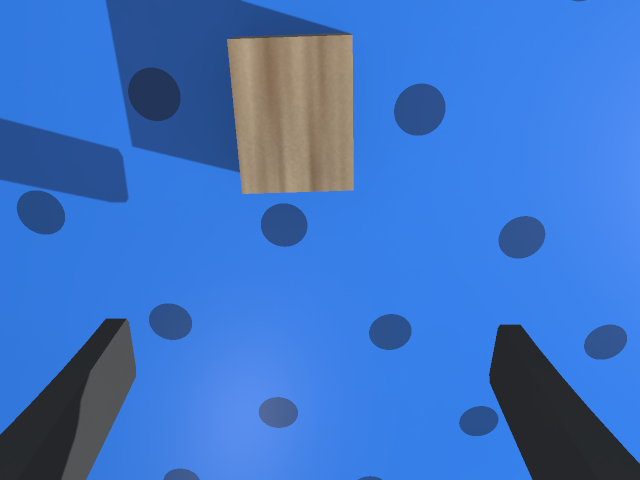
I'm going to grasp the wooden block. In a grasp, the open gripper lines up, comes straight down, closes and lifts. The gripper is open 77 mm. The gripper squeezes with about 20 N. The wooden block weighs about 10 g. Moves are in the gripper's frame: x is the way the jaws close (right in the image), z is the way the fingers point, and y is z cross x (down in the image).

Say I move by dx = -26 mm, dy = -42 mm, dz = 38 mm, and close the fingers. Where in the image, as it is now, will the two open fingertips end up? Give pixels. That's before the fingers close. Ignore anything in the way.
(58, 111) and (368, 117)

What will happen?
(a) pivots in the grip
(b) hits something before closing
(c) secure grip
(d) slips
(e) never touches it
c

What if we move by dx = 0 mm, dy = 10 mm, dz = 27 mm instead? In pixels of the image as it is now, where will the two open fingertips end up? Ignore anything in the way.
(171, 317) and (456, 321)
